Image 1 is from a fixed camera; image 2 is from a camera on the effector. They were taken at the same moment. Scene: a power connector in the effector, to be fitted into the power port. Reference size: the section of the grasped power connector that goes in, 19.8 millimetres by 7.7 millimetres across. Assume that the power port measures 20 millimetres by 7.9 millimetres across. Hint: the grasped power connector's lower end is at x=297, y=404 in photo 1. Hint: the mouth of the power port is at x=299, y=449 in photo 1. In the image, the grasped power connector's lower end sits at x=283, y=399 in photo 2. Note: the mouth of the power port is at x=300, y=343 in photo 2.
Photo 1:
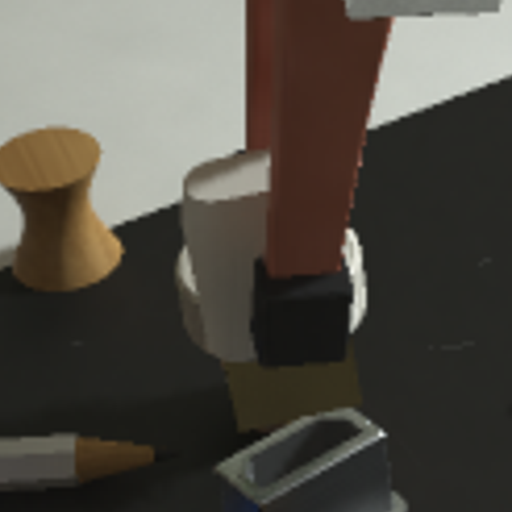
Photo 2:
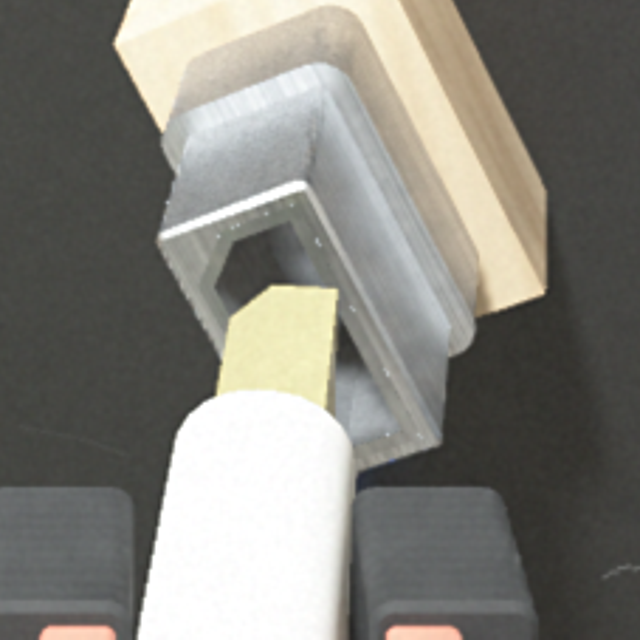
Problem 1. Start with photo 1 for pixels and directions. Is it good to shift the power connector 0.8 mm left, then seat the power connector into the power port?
Not yet. Roll the power connector 26.4 degrees counterclockwise, as seen from its tail end. Then make that move, and guide it straight in.
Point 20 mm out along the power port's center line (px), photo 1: x=283, y=352
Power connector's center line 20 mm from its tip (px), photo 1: x=279, y=308
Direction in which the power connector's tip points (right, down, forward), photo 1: [0.04, 0.77, 0.63]
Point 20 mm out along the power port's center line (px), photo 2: x=271, y=500
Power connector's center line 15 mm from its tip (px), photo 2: x=265, y=529
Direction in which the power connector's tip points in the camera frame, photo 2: [0.12, -0.42, 0.90]
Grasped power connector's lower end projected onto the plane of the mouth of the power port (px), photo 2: x=295, y=333
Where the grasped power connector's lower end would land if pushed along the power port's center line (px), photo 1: x=304, y=446
